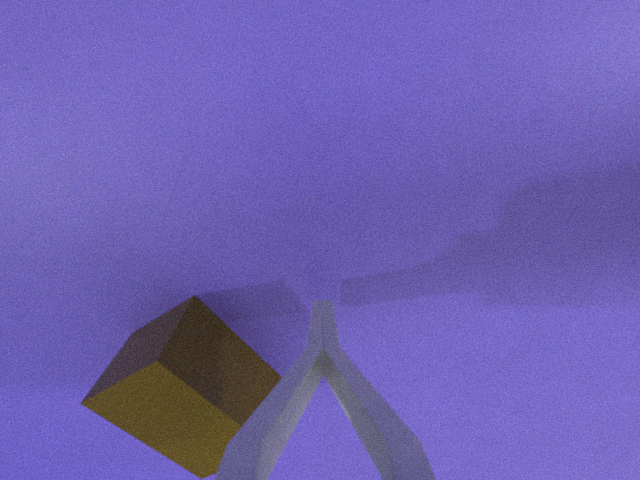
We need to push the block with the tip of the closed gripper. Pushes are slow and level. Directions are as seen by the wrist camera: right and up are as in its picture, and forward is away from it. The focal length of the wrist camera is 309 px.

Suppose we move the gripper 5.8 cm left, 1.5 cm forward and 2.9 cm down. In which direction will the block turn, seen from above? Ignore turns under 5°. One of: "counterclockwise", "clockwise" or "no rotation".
counterclockwise

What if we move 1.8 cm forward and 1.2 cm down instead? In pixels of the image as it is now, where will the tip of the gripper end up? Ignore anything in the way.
(322, 329)
